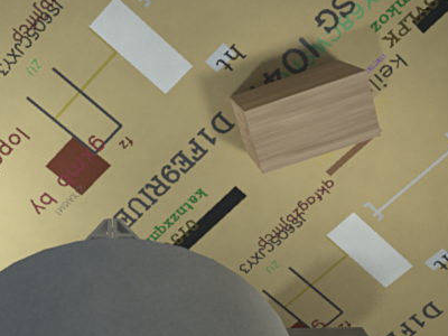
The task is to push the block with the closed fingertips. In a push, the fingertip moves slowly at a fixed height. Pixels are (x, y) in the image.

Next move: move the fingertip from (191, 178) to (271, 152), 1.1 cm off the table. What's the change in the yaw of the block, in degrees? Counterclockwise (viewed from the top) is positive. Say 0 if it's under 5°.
16
